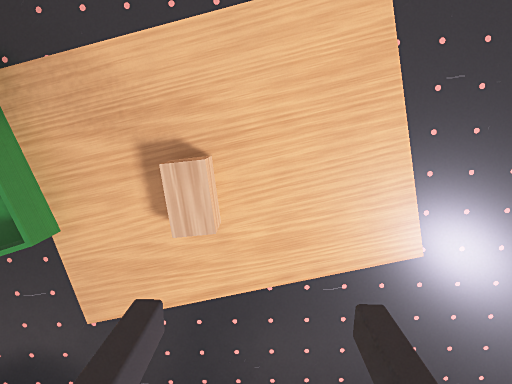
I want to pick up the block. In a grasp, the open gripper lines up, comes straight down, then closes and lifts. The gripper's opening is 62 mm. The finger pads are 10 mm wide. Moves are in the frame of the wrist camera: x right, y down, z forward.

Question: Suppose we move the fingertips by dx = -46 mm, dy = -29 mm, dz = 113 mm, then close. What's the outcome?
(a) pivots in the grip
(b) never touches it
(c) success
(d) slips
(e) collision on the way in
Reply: c
